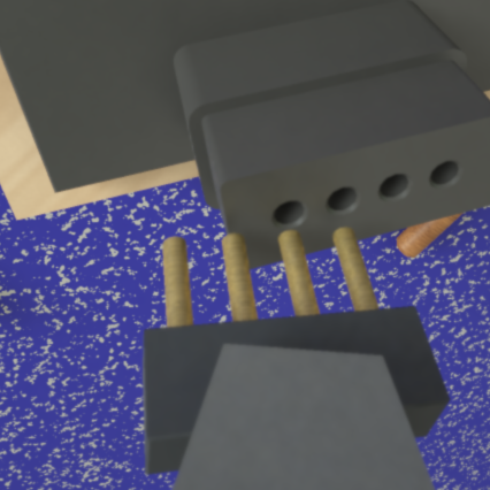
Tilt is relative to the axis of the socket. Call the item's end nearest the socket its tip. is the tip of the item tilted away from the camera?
no
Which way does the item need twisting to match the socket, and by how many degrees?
Counterclockwise, 12°
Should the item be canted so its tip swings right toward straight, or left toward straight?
Left
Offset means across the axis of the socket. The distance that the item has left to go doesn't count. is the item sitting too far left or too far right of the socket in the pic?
too far left
